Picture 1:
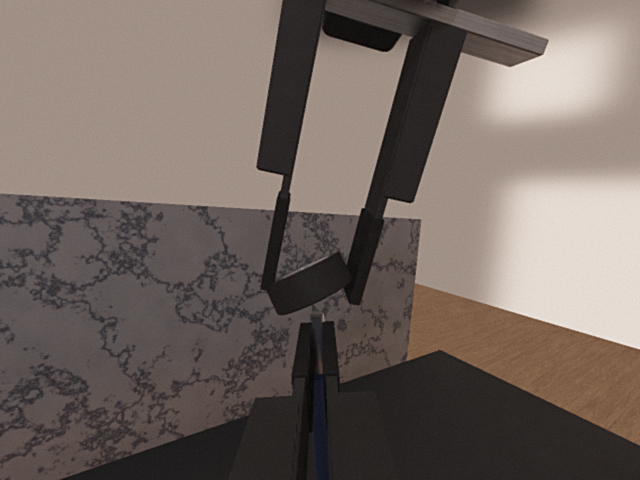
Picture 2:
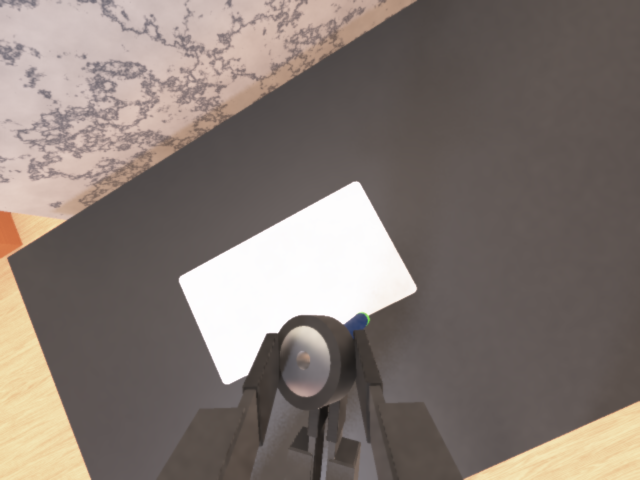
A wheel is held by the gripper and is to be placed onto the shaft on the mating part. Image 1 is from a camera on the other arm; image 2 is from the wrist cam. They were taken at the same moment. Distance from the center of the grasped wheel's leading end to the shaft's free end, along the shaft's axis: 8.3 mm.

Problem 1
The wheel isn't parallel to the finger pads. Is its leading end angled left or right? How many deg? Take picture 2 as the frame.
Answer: right, 35°
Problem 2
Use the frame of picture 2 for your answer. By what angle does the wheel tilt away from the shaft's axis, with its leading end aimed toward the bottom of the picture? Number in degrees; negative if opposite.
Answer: 7
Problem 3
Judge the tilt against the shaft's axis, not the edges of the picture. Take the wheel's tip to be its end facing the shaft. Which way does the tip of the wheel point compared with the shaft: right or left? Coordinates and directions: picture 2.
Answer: Right
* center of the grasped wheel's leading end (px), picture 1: [315, 296]
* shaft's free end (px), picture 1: [316, 312]
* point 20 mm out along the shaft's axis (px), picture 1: [314, 272]
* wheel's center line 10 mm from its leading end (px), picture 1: [306, 277]
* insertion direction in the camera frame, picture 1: [0.07, 0.99, 0.08]
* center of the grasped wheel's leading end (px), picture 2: [322, 357]
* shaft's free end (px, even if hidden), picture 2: [327, 352]
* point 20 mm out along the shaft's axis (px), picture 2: [316, 364]
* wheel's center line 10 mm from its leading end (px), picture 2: [310, 359]
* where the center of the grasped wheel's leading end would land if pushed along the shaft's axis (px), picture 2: [327, 353]
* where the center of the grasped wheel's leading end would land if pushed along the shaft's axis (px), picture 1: [316, 313]
